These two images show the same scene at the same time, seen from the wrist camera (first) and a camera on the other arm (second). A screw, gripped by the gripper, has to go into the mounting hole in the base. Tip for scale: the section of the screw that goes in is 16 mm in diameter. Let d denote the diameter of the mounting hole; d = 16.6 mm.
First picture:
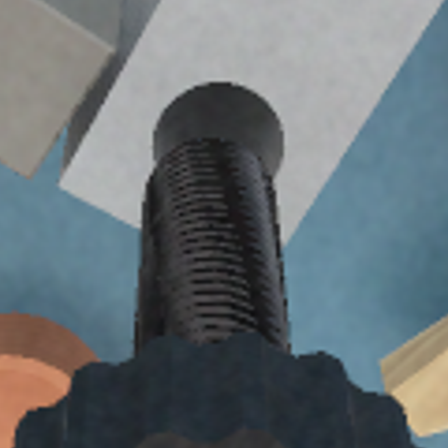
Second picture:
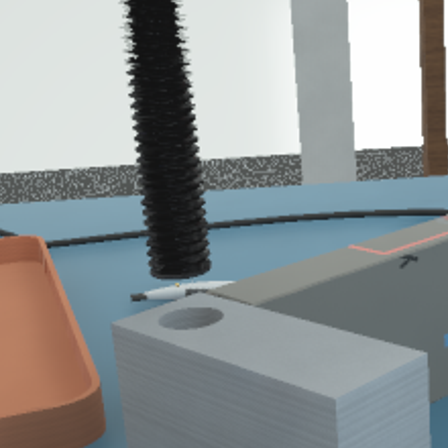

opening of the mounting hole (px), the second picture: (190, 318)
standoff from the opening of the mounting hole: 12 mm
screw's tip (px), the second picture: (180, 271)
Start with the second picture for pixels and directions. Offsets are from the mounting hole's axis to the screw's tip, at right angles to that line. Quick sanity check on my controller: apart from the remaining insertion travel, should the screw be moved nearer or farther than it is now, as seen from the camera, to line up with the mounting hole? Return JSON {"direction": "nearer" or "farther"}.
{"direction": "nearer"}
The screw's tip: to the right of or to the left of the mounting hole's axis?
left
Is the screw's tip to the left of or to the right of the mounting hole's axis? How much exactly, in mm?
1 mm left
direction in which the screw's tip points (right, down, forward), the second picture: [0.08, 0.95, 0.29]
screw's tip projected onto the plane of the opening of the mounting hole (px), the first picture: (208, 161)
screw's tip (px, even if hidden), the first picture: (209, 197)
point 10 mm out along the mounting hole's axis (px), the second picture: (186, 279)
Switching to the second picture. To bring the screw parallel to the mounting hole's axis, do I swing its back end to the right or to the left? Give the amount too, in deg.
0°
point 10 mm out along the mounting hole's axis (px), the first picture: (219, 176)
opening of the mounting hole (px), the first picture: (218, 146)
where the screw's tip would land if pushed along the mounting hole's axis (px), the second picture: (185, 316)
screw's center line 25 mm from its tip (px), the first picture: (211, 286)
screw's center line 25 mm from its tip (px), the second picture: (169, 171)
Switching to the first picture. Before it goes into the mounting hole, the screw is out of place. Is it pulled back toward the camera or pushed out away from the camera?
Pushed out
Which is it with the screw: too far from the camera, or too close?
Too far from the camera, 2 mm.
